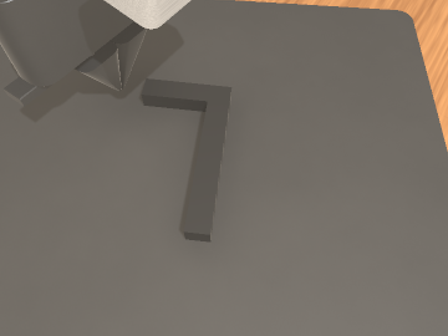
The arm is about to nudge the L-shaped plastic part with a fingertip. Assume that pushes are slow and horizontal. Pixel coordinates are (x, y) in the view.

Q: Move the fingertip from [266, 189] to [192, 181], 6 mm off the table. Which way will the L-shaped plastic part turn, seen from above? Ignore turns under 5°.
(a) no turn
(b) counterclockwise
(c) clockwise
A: c
